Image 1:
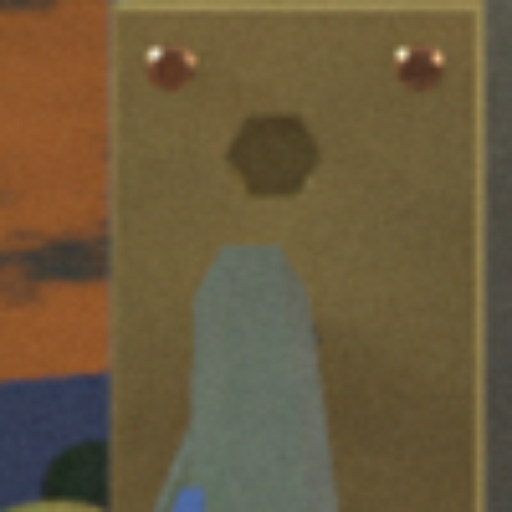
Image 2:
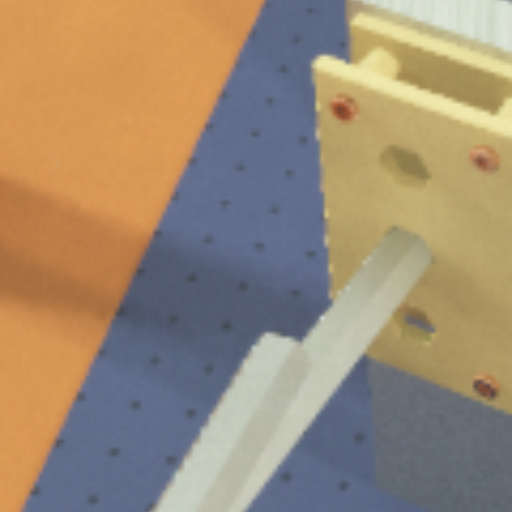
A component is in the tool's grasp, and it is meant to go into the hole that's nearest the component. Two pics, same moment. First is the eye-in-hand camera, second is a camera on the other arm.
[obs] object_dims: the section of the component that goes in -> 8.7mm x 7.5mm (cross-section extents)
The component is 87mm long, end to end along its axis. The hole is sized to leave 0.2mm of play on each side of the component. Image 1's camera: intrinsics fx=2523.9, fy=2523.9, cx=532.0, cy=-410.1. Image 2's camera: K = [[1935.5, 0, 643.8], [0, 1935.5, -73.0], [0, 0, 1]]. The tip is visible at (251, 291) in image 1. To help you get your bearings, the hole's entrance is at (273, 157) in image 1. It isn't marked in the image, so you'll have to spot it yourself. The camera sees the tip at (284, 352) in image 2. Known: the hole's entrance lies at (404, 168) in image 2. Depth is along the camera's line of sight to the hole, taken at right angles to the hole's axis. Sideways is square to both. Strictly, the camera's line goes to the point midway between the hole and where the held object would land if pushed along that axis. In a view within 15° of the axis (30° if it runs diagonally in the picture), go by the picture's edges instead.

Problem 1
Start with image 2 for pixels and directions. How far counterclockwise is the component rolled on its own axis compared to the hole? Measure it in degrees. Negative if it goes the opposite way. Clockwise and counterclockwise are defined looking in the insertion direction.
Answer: 0

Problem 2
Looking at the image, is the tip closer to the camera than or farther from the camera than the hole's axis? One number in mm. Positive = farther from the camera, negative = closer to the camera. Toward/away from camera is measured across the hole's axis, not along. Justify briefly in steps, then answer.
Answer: Image 2: tip at (284, 352), hole at (404, 168)
Image 1: tip at (251, 291), hole at (273, 157)
Let g be the gap along the axis, d the offset away from image 2's camera, and s the offset to the right in image 2
s ≈ 2.9 mm
In image 2 it looks 28.3 mm out along the axis: 0.79 g + 0.61 d = 28.3
In image 1 it looks 9.9 mm out along the axis: 0.24 g + 0.97 d + 0.05 s = 9.9
Solving: g = 34.7 mm, d = 1.5 mm
Final answer: +1.5

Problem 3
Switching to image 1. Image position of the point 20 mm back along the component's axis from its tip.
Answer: (255, 371)

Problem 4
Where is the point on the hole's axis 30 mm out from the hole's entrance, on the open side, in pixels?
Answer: (234, 241)

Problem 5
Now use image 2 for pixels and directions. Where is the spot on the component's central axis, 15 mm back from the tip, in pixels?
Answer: (232, 440)

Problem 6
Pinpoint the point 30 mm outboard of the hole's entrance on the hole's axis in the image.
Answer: (290, 310)

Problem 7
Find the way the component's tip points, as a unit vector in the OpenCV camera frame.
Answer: [0.30, -0.57, 0.77]

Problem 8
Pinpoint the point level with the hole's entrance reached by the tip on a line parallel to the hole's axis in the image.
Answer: (416, 186)

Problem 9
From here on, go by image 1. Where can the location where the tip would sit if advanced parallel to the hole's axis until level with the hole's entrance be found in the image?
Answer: (293, 188)
